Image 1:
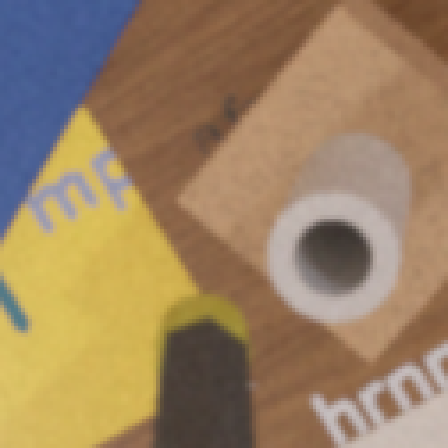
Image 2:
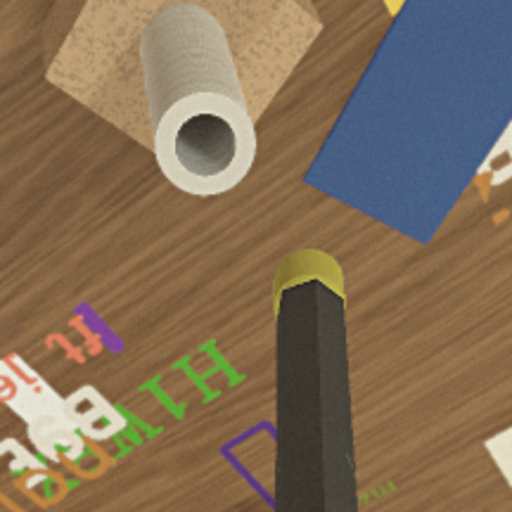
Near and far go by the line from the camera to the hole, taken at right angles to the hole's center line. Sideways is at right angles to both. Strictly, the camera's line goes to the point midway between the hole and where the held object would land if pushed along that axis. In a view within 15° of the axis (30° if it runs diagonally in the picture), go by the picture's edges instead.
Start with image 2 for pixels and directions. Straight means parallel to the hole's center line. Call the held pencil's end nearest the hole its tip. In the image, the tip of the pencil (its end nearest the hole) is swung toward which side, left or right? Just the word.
right
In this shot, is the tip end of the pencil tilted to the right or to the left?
It's tilted to the right.
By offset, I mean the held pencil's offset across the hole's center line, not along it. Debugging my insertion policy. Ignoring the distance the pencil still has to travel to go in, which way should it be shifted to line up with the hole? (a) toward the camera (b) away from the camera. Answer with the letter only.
a
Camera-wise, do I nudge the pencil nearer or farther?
nearer
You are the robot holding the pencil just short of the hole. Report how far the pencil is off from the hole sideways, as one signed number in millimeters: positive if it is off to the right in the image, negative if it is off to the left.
+10.9 mm
